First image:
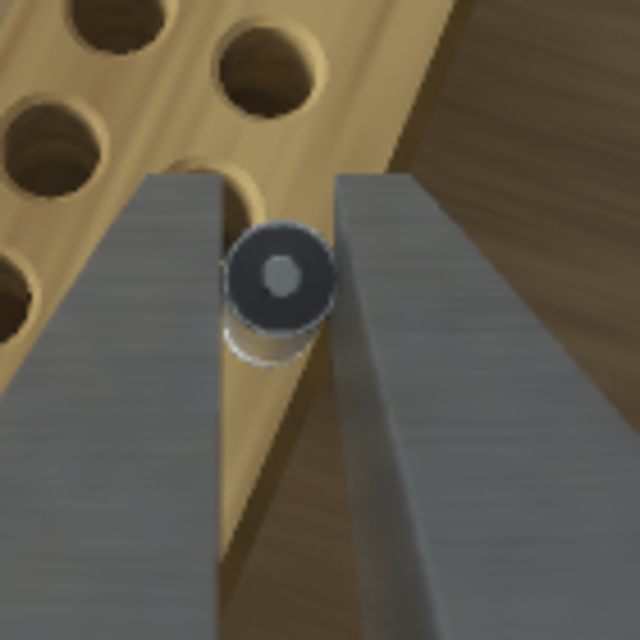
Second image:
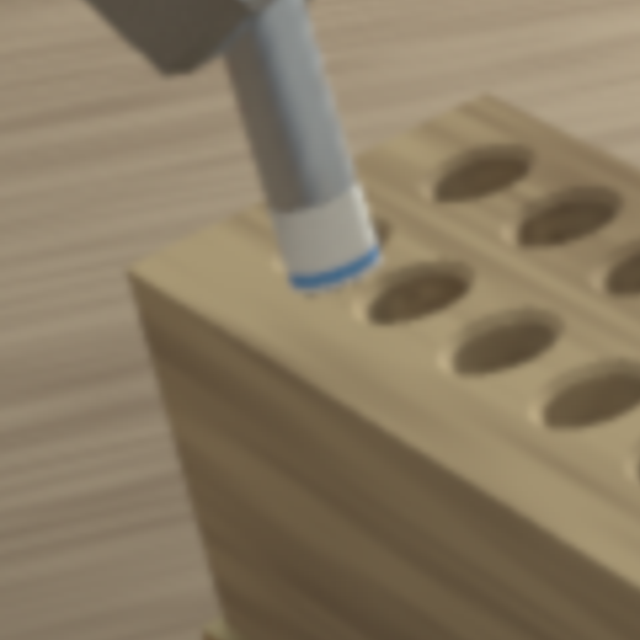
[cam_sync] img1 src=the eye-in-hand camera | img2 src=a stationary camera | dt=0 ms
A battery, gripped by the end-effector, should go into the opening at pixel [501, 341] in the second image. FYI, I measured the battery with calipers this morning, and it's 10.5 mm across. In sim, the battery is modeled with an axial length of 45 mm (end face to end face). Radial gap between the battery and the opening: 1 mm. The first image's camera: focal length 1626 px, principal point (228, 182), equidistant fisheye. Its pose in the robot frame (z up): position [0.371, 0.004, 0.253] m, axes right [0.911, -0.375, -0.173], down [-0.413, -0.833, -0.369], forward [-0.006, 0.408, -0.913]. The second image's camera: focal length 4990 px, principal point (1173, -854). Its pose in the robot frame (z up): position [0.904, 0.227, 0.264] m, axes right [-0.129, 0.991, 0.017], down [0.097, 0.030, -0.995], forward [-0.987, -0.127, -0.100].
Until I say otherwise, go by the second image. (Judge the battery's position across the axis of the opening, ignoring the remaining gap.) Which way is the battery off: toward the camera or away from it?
Away from the camera, 6.0 mm.

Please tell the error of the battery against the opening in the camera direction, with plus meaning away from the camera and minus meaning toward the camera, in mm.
+6.0 mm

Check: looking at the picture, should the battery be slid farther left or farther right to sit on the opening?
Farther right

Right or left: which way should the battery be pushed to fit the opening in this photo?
It should be pushed to the right.

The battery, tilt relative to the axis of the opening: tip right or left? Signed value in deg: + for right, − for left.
1.5

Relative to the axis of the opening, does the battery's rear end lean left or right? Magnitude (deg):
left, 1.5 degrees

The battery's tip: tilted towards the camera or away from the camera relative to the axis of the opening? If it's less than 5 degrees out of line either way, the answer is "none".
towards

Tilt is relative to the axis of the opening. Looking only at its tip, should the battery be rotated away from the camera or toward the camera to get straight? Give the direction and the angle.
Away from the camera, 7.3°
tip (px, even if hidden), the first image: (268, 321)
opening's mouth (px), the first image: (204, 213)
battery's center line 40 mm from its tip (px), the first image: (279, 283)
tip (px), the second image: (337, 276)
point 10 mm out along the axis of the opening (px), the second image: (480, 263)
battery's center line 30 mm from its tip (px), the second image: (264, 31)
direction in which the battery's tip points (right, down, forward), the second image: [0.25, 0.96, 0.14]
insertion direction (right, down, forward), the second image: [0.19, 0.95, 0.26]
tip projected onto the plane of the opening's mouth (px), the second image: (359, 360)
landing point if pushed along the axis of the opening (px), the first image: (260, 338)
